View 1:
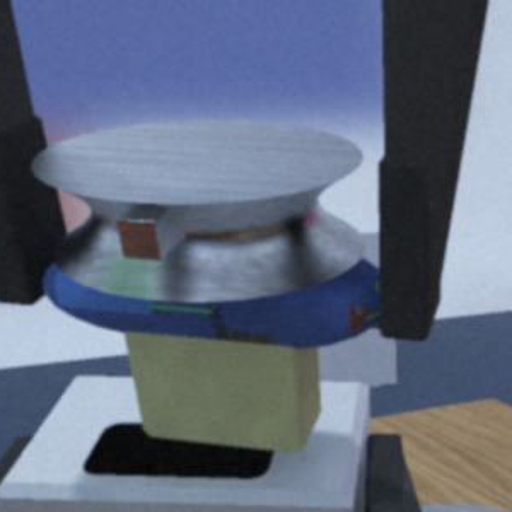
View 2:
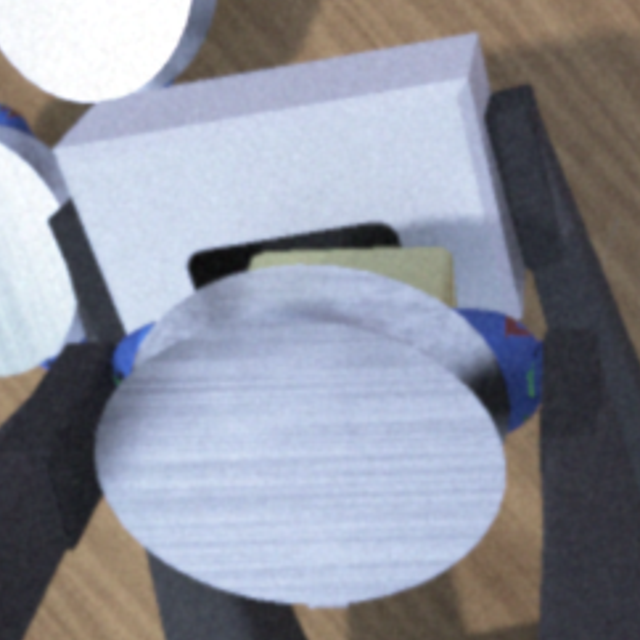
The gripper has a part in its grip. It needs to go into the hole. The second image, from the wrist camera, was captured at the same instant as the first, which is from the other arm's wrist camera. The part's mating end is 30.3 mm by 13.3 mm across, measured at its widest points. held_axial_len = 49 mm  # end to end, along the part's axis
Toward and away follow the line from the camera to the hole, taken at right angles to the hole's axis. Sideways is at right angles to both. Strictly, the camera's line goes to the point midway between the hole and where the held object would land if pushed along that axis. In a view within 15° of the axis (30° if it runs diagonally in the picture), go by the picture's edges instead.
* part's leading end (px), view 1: [234, 424]
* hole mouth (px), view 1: [183, 449]
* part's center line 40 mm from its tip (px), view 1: [206, 211]
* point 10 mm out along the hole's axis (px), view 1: [175, 404]
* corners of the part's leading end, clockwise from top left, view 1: [173, 399], [319, 414], [300, 453], [145, 435]
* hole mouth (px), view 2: [302, 284]
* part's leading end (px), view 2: [358, 286]
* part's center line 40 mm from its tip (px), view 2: [313, 431]
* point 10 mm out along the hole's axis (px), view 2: [290, 314]
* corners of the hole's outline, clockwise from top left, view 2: [180, 253], [394, 217], [420, 314], [214, 347]
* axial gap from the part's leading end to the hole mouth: 5 mm
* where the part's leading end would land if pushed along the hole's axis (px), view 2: [363, 270]
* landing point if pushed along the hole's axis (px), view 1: [237, 449]
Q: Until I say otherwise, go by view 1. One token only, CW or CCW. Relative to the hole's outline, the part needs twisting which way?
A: CCW
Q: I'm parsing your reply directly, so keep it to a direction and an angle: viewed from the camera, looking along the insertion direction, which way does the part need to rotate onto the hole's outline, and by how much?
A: counterclockwise 8°
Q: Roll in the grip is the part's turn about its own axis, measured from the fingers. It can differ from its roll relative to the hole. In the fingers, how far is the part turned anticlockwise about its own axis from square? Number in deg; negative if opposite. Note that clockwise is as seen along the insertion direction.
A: 0
